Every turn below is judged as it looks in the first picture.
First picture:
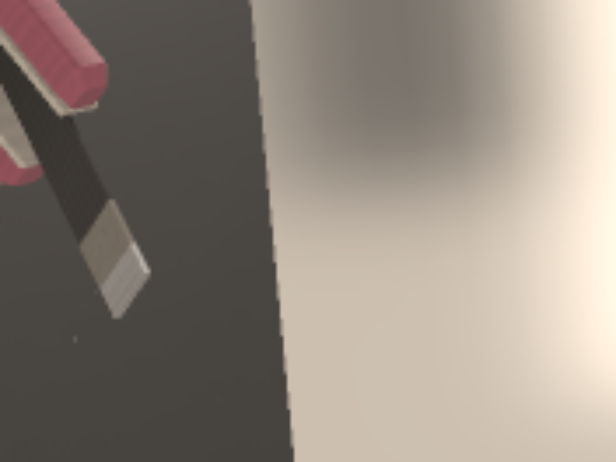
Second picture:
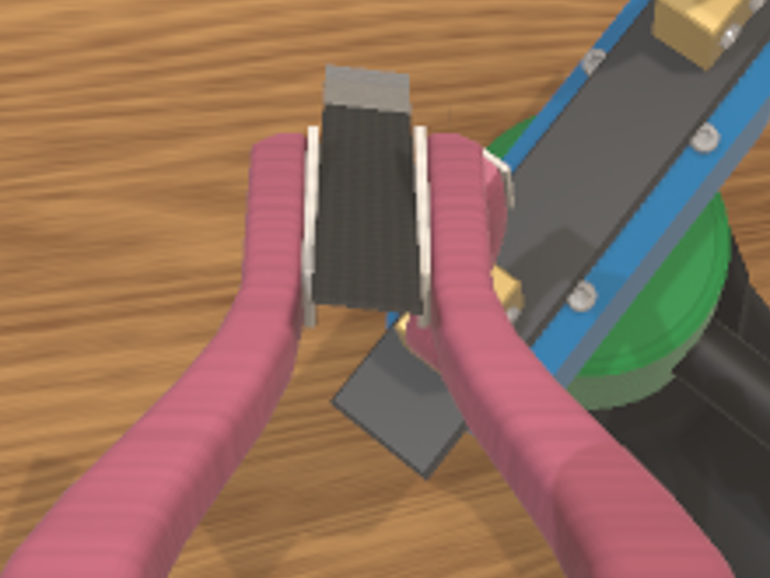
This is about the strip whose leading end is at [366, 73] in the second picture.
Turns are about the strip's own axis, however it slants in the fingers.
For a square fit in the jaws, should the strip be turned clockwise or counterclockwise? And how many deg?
Clockwise, 7°
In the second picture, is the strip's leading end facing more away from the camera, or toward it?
Away
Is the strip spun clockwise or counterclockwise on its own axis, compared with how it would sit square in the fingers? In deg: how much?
Counterclockwise, 7°
